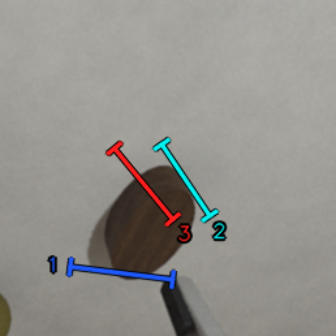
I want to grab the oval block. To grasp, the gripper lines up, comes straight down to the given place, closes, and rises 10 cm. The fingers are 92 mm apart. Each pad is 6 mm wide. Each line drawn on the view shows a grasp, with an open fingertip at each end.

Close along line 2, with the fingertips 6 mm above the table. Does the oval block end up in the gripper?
No
